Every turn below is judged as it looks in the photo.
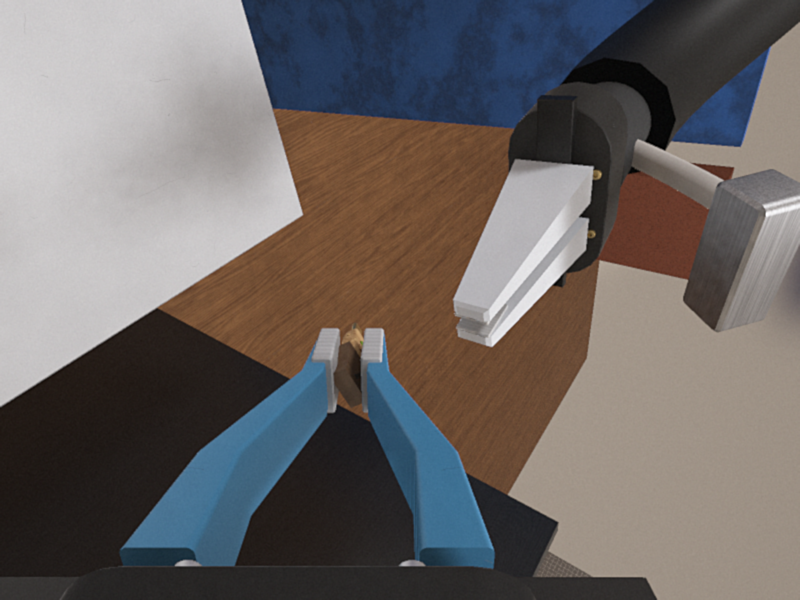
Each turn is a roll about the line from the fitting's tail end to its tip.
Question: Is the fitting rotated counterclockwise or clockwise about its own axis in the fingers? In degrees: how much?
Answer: 27° counterclockwise
